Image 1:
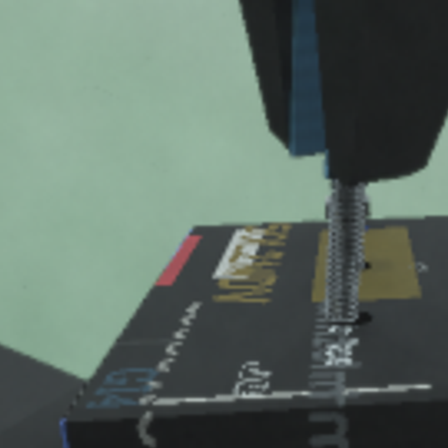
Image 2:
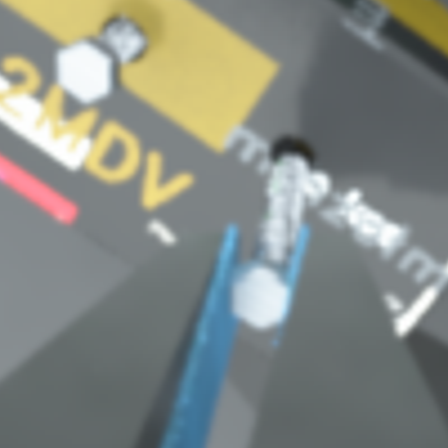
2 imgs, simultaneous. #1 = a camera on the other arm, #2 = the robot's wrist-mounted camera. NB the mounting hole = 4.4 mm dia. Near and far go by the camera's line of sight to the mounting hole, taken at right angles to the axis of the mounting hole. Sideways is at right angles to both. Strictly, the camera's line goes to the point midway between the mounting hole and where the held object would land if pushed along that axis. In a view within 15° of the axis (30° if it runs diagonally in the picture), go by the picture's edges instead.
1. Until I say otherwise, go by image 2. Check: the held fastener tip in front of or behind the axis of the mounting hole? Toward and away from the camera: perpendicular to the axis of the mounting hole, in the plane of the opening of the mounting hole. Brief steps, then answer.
Image 2: tip at (292, 171), mounting hole at (292, 158)
Image 1: tip at (340, 316), mounting hole at (350, 318)
Let g be the gap along the axis, d the offset away from image 2's camera, and s the offset to the right in image 2
s ≈ 0.6 mm
In image 2 it looks 1.0 mm out along the axis: 0.54 g + 0.84 d = 1.0
In image 1 it looks 0.2 mm out along the axis: 0.95 g + 0.01 d - 0.32 s = 0.2
Solving: g = 0.4 mm, d = 0.9 mm
=> behind

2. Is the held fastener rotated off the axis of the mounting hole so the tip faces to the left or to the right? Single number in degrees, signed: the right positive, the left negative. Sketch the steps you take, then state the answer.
Tip at (292, 171)
20 mm back along its center line: (262, 297)
If it were straight, that would be at (207, 293)
The difference has a component of 46.9 px to the right
At about 13.64 px/mm, that's 46.9 / 13.64 = 3.4 mm
Its rear end leans asin(3.4 / 20) = 10° that way, so its tip points to the left
=> -10
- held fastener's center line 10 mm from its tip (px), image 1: (346, 213)
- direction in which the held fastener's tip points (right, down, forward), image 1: [-0.11, 0.88, 0.46]
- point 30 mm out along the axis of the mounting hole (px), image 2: (152, 355)
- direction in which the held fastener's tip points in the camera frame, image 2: [0.02, -0.47, 0.88]
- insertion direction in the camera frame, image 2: [0.22, -0.46, 0.86]
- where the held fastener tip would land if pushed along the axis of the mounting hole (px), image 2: (293, 169)
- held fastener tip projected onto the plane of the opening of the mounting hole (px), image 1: (340, 321)

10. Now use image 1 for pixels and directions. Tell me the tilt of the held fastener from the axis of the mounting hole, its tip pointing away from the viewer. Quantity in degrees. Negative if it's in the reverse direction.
+10

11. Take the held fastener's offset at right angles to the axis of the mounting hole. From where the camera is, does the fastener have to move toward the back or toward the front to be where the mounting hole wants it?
back

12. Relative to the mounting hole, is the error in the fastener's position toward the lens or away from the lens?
Toward the lens
